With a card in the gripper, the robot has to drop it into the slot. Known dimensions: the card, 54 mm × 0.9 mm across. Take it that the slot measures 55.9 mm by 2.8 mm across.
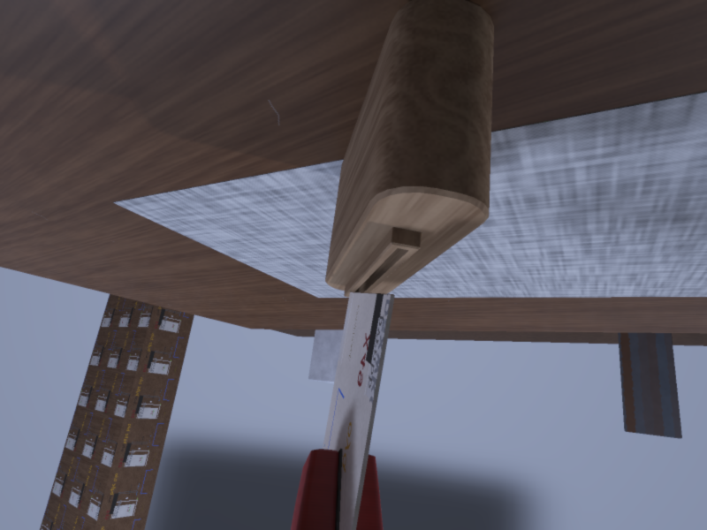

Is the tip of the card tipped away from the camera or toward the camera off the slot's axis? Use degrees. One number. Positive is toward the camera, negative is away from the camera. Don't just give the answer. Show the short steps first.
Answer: If it were straight, the card would be seen about 77° from end-on
It's seen about 89° from end-on
Its back end leans 89 - 77 = 12° away from the camera, so its tip points toward the camera
Answer: 12

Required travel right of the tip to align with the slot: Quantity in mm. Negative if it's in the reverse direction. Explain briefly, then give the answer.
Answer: Tip at [367, 292], slot at [373, 278]
Gap along the axis ≈ 5.9 mm
Pushed straight in, it lands at [369, 272]
Its miss has a component of 4.4 px left
Scale that way ≈ 3.54 px/mm
Offset = 4.4 / 3.54 = 1.2 mm
Answer: 1.2

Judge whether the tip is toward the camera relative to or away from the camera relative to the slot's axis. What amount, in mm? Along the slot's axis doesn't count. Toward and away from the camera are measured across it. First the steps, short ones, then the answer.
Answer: Tip at [367, 292], slot at [373, 278]
Gap along the axis ≈ 5.9 mm
Pushed straight in, it lands at [369, 272]
Its miss has a component of 5.8 px toward the camera
Scale that way ≈ 0.97 px/mm
Offset = 5.8 / 0.97 = 6.0 mm
Answer: Toward, 6.0 mm

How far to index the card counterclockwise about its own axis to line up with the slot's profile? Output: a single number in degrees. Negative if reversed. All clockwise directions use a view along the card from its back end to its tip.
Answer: 0
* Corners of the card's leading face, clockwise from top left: [350, 291], [389, 293], [393, 294], [353, 292]
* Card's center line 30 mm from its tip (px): [348, 404]
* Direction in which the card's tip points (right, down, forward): [0.17, -0.98, 0.08]
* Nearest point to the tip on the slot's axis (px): [371, 298]
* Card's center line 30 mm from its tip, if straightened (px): [354, 408]
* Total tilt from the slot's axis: 13°
